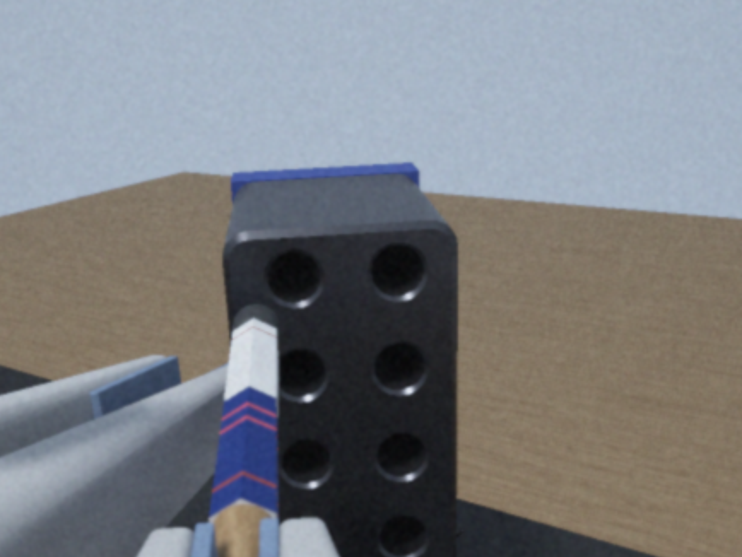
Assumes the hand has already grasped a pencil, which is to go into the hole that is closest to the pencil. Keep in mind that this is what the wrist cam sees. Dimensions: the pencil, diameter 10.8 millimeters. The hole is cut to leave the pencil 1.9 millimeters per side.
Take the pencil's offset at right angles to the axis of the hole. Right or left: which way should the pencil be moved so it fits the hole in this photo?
right

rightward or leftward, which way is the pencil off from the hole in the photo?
leftward
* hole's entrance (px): (294, 278)
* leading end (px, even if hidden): (256, 325)
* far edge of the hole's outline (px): (293, 304)
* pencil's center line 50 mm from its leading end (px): (250, 417)
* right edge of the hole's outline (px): (320, 278)
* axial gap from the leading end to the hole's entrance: 3.64 cm
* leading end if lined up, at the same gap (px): (297, 323)
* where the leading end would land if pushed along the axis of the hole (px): (259, 280)
